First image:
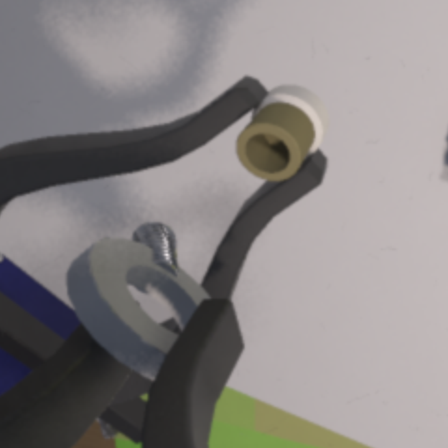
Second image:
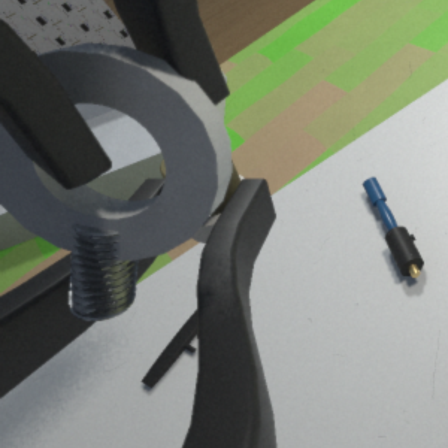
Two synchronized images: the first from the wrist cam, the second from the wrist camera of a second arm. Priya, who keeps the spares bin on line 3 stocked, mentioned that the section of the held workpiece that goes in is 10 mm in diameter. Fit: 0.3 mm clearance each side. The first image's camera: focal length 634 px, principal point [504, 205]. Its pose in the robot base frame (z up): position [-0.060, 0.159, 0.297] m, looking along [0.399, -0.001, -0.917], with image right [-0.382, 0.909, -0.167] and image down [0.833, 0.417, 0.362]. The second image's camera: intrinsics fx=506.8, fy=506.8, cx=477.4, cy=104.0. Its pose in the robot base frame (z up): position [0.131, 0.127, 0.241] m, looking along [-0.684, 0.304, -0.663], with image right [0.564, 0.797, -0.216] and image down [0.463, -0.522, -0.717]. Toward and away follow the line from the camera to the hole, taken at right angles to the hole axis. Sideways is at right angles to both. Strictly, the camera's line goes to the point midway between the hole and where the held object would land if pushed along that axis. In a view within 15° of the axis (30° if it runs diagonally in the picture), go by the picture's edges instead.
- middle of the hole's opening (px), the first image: [267, 153]
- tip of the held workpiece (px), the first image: [153, 237]
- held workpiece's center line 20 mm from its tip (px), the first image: [155, 282]
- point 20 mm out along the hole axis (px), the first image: [237, 194]
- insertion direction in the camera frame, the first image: [0.00, -0.51, 0.86]
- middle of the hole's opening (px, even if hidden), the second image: [193, 157]
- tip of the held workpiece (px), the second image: [103, 303]
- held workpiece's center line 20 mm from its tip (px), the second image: [108, 210]
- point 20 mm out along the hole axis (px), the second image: [161, 94]
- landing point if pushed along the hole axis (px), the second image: [108, 309]
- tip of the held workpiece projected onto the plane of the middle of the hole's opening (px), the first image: [157, 232]

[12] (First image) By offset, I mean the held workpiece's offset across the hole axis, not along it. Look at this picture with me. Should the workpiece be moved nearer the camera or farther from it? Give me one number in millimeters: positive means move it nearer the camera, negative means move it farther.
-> +38.8 mm

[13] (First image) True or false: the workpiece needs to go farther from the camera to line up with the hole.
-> False

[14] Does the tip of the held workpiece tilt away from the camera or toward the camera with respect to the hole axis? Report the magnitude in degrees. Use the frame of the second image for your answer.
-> toward, 4°

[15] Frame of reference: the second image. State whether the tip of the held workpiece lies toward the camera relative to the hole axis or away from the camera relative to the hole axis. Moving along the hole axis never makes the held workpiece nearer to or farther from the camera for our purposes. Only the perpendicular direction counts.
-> toward

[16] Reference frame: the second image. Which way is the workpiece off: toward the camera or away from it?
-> Toward the camera, 28.7 mm.
